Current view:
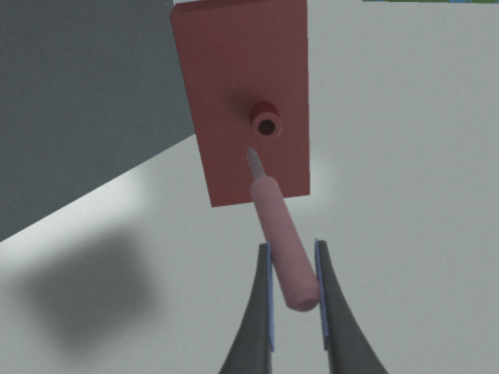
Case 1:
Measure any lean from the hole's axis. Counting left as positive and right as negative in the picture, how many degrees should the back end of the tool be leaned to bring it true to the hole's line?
6.8°
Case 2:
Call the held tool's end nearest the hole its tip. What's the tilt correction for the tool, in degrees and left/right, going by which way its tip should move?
6.8° right
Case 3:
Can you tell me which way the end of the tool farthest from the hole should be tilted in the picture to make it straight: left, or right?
Left
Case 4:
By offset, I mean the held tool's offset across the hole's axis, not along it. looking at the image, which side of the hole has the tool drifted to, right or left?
left
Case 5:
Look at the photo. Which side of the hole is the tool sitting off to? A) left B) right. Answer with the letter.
A
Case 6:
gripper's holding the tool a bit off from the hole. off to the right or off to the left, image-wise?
to the left
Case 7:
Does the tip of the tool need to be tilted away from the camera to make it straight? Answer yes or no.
yes
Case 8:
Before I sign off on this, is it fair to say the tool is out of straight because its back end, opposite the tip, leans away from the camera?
Yes
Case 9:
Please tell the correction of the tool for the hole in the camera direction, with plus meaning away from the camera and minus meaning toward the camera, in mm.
-6 mm
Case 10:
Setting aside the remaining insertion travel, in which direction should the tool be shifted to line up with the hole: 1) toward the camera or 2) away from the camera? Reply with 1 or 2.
1
